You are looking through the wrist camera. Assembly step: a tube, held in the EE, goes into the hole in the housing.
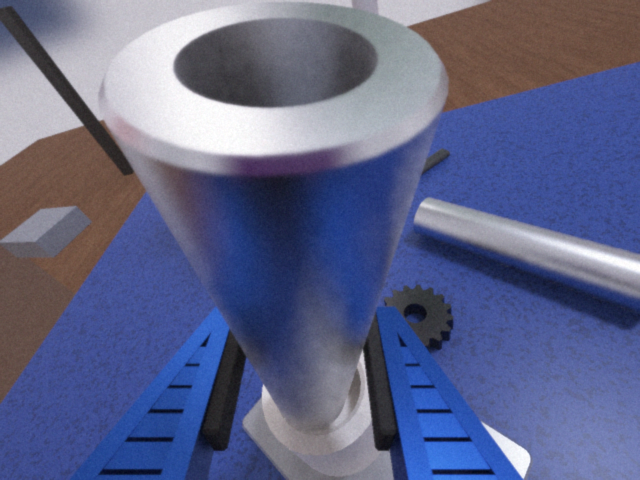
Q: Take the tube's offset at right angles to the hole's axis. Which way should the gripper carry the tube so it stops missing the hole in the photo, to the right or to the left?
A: It should carry it to the right.
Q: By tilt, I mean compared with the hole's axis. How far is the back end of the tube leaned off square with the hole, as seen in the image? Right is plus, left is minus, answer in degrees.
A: 15°
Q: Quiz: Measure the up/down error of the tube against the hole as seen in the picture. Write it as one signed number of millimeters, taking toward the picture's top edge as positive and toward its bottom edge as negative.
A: -3.8 mm
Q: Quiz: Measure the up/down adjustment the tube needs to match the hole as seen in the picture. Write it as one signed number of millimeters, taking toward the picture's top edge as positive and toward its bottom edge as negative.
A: +3.8 mm
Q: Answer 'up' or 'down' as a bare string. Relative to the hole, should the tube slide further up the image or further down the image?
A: up
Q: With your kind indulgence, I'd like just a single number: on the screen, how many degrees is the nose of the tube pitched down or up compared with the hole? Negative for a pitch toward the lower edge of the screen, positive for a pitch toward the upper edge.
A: +9°
